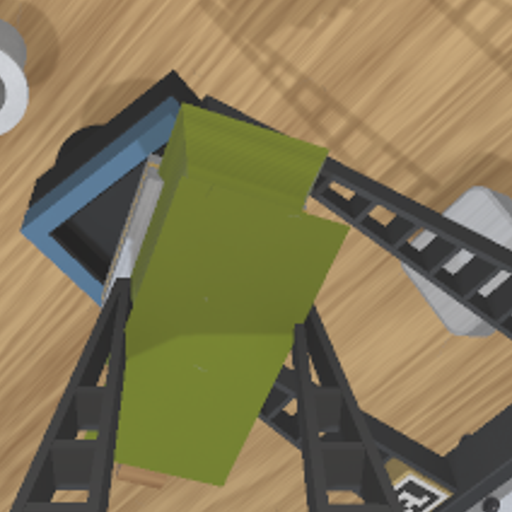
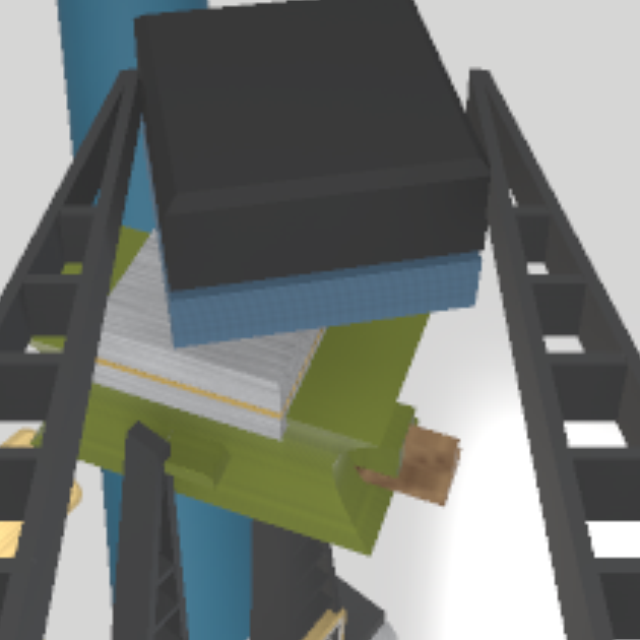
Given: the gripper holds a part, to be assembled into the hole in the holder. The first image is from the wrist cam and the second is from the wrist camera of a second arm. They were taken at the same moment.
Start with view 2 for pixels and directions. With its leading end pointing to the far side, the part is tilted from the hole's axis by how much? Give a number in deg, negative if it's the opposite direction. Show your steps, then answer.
Leading end at [221, 284]
30 mm back along its center line: [226, 422]
If it were straight, that would be at [225, 417]
The difference has a component of 4.4 px to the near side
At about 5.37 px/mm, that's 4.4 / 5.37 = 0.8 mm
Its tail end leans asin(0.8 / 30) = 2° that way, so its leading end points to the far side
So: 2

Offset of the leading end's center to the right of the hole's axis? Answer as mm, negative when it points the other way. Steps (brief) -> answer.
Leading end at [221, 284], hole at [298, 220]
Gap along the axis ≈ 10.7 mm
Pushed straight in, it lands at [219, 229]
Its miss has a component of 78.3 px left
Scale that way ≈ 7.41 px/mm
Offset = 78.3 / 7.41 = 10.6 mm
So: -10.6

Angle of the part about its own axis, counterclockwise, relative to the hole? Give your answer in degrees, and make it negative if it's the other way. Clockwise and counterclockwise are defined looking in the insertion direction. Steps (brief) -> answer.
Across its leading end, its midline runs from [133, 259] to [313, 310]
Matched to the hole, that would run from [123, 297] to [317, 271]
So it's rolled about 31° counterclockwise
So: 31

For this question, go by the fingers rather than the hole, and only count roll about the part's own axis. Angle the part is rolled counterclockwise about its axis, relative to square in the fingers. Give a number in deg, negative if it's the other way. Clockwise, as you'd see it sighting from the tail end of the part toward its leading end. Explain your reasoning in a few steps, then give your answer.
Across its leading end, its midline runs from [133, 259] to [313, 310]
Square in the fingers, that would run from [151, 241] to [297, 331]
So it's rolled about 19° clockwise
So: -19

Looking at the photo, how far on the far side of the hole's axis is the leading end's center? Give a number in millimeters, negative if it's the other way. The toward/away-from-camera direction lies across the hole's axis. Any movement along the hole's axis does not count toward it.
-1.7

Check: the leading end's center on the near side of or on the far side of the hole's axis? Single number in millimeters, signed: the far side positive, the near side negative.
-1.7
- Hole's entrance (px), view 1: [159, 243]
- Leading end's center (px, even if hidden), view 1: [201, 240]
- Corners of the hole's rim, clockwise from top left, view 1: [52, 234], [167, 145], [266, 251], [153, 330]
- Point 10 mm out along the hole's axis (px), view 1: [157, 270]
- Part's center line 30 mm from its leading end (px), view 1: [204, 339]
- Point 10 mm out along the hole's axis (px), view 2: [296, 271]
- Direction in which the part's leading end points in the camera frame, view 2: [0.01, -0.80, -0.60]
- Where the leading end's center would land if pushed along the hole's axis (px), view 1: [202, 212]
